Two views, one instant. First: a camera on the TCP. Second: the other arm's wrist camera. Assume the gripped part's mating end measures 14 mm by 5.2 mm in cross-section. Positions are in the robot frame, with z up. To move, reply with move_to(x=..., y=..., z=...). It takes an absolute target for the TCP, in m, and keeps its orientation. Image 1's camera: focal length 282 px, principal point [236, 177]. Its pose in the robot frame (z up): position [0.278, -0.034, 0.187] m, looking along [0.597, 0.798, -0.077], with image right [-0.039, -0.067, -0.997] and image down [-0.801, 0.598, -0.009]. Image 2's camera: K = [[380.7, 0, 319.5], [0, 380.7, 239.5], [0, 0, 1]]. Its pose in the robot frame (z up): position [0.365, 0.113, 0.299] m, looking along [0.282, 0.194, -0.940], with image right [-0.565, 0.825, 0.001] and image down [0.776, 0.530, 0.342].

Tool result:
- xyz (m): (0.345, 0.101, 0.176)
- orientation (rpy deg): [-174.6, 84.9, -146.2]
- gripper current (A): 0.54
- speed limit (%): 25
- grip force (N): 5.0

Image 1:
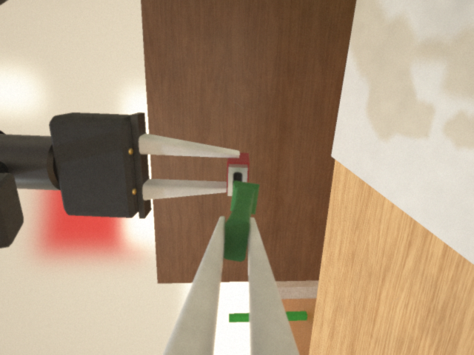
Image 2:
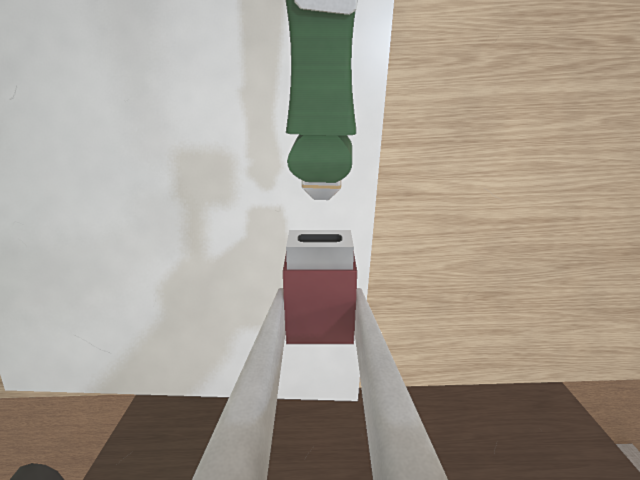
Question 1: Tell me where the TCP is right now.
(0.345, 0.101, 0.176)
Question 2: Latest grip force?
5.0 N
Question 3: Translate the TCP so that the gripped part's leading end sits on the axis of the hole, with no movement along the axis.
move_to(x=0.346, y=0.101, z=0.183)
